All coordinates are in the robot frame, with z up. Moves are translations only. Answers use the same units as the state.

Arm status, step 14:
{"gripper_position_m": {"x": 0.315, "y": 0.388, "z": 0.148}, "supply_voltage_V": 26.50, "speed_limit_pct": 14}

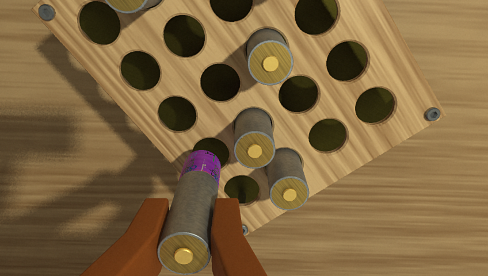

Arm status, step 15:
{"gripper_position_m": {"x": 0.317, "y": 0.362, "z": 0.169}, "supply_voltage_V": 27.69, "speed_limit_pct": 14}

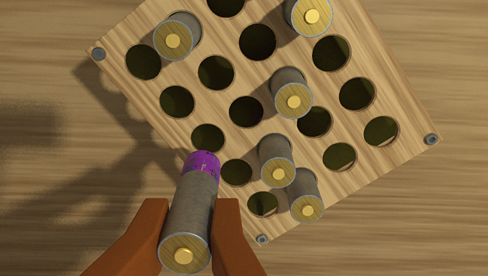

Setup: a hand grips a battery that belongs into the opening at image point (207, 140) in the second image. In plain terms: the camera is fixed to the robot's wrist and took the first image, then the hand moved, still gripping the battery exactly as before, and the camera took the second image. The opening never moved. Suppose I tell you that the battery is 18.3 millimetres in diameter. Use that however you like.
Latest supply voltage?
27.69 V
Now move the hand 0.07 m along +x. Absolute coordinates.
{"x": 0.387, "y": 0.362, "z": 0.169}
